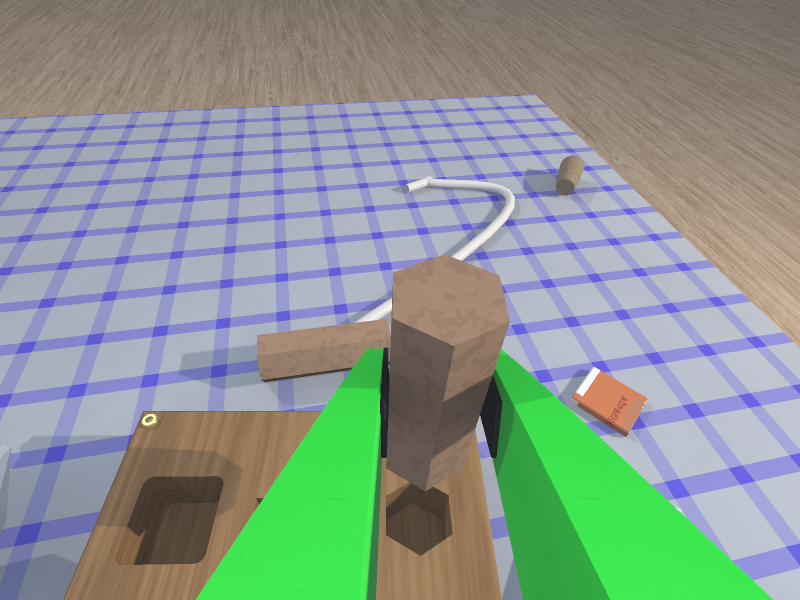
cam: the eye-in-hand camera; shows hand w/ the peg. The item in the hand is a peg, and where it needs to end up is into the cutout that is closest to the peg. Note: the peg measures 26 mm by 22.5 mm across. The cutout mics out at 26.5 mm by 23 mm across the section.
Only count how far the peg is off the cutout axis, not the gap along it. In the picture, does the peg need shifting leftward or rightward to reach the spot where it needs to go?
It needs shifting rightward.
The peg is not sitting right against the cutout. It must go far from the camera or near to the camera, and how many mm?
Near to the camera, by 6.1 mm.
